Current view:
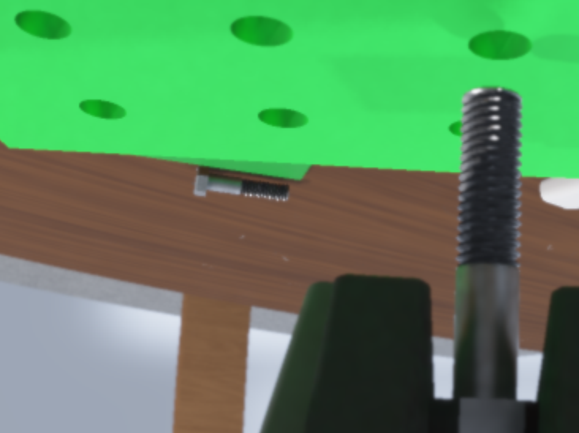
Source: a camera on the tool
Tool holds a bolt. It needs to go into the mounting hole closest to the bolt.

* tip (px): (492, 96)
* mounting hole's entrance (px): (500, 45)
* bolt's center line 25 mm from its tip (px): (484, 414)
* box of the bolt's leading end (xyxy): [462, 85, 522, 107]
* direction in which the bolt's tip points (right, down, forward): [0.03, -0.96, 0.28]
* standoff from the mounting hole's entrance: 4.9 mm
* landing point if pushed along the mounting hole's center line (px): (493, 42)
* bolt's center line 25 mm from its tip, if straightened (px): (488, 414)
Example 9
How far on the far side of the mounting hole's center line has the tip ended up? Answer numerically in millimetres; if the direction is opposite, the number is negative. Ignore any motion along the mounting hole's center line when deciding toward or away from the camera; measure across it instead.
-0.5
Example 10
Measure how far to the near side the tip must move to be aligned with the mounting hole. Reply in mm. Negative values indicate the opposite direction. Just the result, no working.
-0.5
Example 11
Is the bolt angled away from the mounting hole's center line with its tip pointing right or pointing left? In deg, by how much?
right, 0.8°
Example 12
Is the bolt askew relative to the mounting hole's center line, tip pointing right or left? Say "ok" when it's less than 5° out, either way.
ok
